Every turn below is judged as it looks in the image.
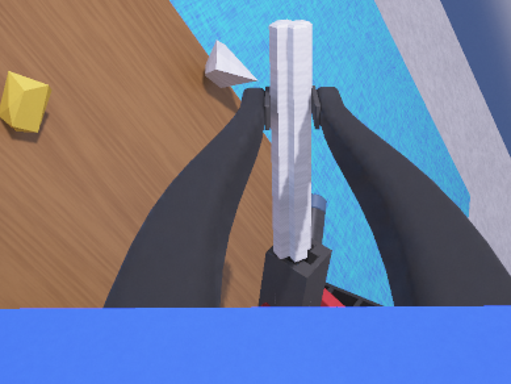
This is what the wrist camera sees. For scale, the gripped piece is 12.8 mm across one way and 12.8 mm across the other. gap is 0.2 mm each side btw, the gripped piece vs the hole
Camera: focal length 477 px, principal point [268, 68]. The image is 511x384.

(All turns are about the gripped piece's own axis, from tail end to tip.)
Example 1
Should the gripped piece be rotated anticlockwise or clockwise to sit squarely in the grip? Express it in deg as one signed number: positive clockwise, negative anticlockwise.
28
